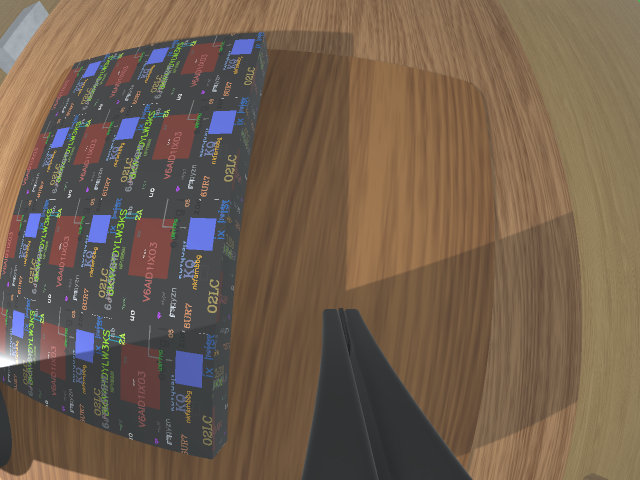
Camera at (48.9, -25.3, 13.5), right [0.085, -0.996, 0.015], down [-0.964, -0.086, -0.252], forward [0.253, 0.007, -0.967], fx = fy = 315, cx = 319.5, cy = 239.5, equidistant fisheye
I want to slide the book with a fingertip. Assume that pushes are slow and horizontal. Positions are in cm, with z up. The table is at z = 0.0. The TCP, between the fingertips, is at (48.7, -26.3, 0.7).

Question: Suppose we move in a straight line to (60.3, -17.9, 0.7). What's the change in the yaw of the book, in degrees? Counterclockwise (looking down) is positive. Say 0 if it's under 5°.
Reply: 20

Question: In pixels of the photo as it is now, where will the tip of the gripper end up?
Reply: (201, 88)

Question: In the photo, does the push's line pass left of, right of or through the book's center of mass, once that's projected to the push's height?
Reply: Right of it
